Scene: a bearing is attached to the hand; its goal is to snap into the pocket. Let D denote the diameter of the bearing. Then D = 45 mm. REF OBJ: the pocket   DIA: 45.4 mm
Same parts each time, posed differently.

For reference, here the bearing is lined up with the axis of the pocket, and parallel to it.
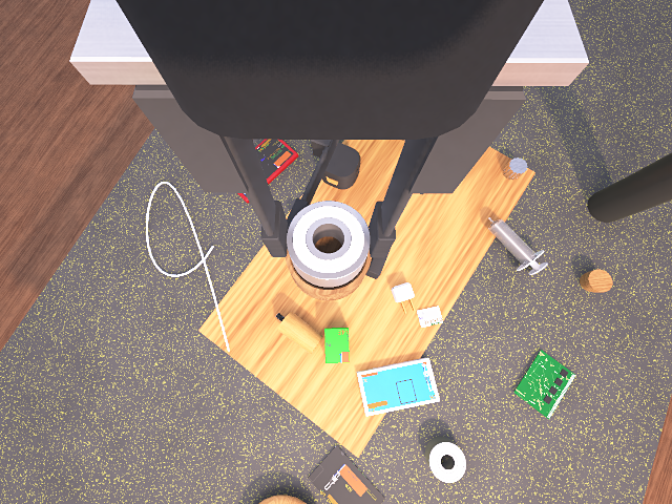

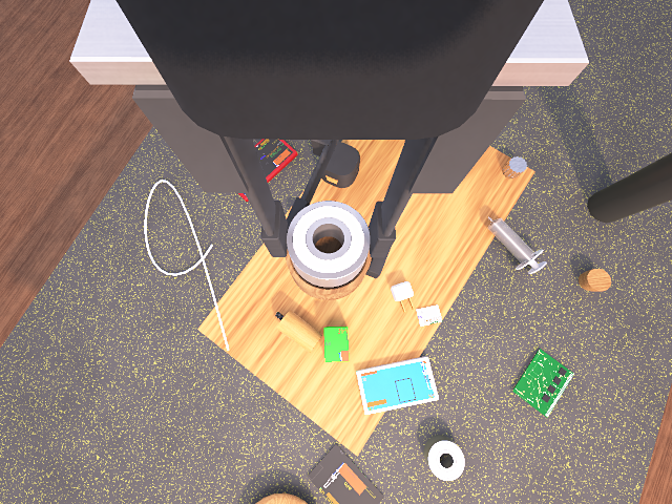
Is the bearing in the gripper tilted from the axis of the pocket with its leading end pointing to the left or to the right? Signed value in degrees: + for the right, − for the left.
0
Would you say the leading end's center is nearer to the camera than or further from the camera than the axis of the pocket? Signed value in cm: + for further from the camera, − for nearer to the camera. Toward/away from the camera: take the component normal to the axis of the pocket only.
-0.01
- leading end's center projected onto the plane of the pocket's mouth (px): (328, 250)
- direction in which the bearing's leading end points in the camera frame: [0.00, 0.31, 0.95]

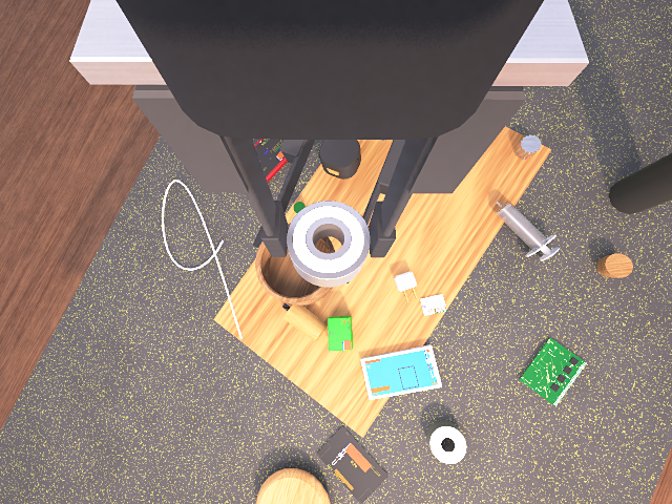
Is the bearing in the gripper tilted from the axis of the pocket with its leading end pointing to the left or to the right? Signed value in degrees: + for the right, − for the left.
-6
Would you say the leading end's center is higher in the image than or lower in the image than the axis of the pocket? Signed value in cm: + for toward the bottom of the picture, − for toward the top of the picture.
-0.39
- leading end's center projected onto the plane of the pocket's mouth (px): (330, 254)
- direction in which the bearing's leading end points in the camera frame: [0.00, 0.31, 0.95]

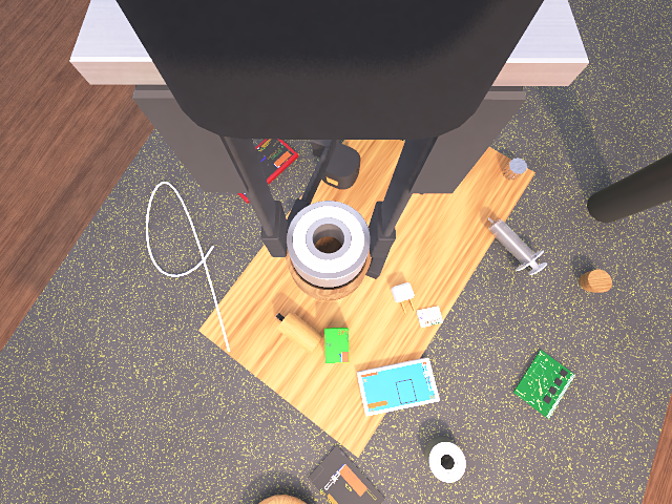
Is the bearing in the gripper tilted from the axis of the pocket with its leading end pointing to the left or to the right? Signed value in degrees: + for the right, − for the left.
0
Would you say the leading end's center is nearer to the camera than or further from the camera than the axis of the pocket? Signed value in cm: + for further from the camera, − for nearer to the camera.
-0.01
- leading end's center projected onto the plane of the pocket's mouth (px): (328, 251)
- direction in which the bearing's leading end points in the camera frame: [0.00, 0.31, 0.95]

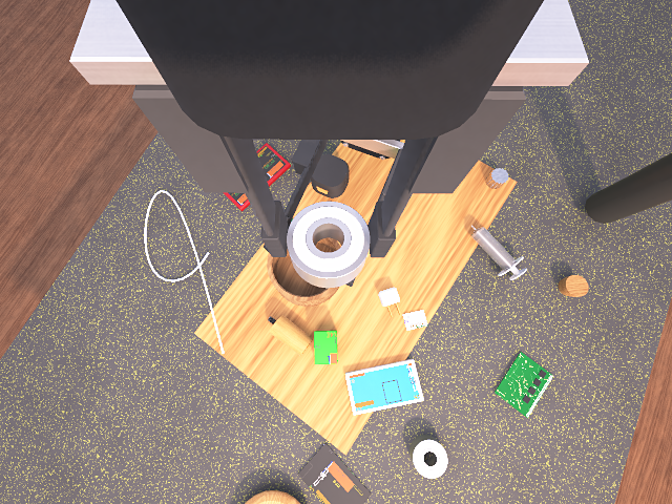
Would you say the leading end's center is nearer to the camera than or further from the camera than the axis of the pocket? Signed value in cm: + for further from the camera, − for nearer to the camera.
-0.24
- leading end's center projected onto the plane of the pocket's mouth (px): (328, 262)
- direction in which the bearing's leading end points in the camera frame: [0.00, 0.36, 0.93]

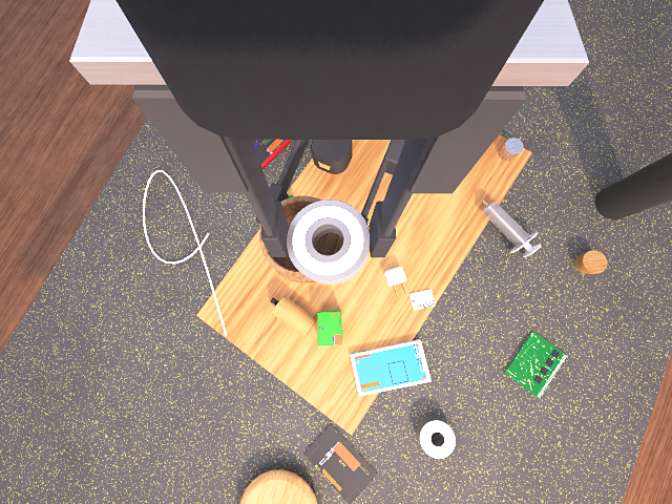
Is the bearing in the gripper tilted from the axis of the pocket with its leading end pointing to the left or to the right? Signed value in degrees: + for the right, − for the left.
5
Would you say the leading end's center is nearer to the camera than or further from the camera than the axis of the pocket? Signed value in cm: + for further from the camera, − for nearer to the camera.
-1.23
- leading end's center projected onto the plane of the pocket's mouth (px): (330, 248)
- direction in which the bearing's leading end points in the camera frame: [0.09, 0.16, 0.98]

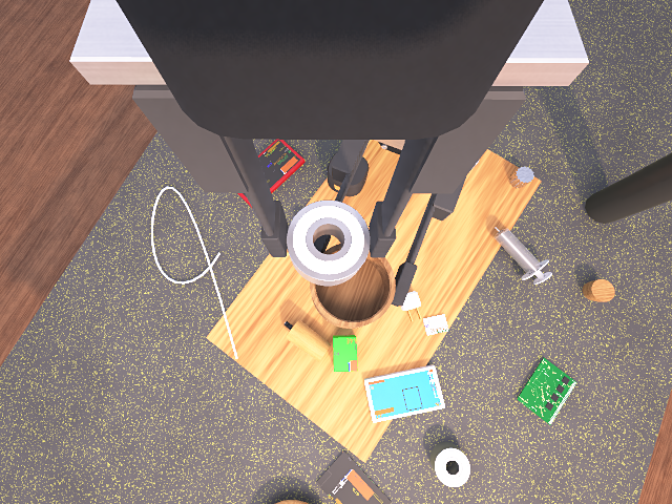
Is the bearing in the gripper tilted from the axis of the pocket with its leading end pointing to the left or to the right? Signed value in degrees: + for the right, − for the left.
-1
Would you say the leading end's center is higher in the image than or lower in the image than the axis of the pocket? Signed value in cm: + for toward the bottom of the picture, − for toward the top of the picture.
-1.89
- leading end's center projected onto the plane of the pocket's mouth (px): (327, 252)
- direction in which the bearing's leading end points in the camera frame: [-0.04, 0.24, 0.97]

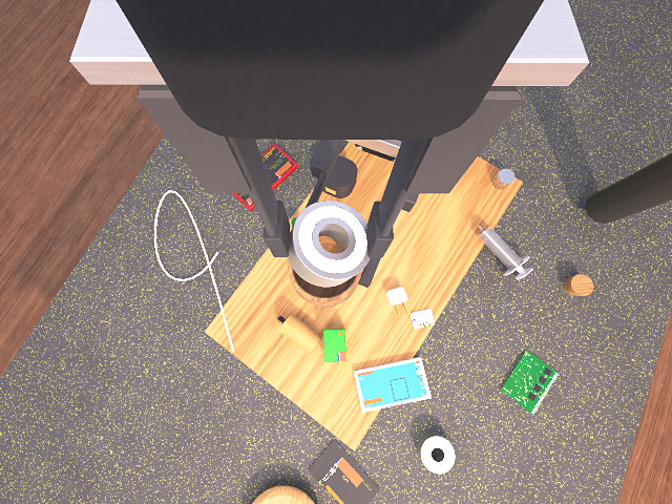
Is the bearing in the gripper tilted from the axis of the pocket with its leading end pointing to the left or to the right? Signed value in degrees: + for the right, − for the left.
-16
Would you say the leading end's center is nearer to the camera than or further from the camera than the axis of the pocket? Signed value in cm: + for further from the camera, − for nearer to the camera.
0.01
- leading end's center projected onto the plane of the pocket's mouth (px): (325, 264)
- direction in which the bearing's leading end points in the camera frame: [-0.28, 0.29, 0.92]
